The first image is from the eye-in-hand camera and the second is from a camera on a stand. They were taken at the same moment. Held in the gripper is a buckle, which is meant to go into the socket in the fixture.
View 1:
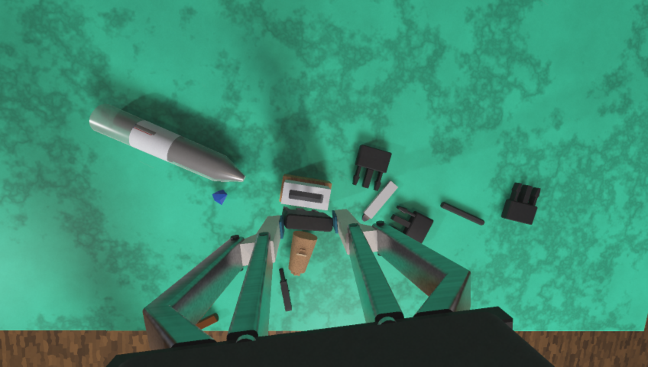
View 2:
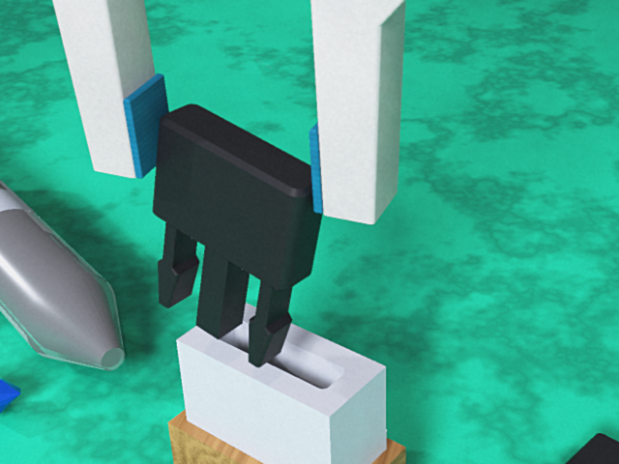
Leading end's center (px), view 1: [298, 212]
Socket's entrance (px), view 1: [306, 196]
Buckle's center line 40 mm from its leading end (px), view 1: [309, 222]
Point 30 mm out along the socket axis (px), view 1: [307, 202]
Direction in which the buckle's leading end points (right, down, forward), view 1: [-0.28, -0.07, 0.96]
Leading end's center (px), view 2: [218, 326]
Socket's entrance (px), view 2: [278, 352]
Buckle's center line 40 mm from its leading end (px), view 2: [241, 159]
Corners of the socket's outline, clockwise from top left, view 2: [212, 336], [237, 318], [348, 370], [324, 390]
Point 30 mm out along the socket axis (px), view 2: [270, 234]
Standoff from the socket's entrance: 12.6 mm
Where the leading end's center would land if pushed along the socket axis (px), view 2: [223, 374]
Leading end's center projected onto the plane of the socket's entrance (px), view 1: [298, 209]
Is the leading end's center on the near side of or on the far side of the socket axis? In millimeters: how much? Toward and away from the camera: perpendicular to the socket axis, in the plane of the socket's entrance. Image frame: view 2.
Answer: Near side, 5.6 mm
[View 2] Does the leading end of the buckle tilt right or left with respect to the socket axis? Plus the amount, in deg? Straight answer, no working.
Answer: Left, 10°
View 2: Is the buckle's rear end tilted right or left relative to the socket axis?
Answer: Right
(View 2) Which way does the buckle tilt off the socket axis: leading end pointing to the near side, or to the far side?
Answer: Far side
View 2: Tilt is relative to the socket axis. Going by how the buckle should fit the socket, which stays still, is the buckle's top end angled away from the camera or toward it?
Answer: The top end is angled 4 degrees toward the camera.
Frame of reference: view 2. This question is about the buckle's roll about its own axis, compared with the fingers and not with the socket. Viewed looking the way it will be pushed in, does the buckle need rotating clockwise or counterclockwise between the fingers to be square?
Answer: counterclockwise
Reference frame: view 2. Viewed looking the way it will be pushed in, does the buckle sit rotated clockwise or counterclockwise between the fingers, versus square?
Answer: clockwise
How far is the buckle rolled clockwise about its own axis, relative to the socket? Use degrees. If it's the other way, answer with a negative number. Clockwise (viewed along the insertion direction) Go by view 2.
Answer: -1
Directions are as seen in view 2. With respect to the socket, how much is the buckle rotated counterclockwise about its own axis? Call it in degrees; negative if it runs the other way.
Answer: 1
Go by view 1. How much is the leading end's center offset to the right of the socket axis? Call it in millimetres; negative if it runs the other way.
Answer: -6.6
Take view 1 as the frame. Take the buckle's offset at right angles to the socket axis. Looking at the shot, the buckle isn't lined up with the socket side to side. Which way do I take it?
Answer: Right
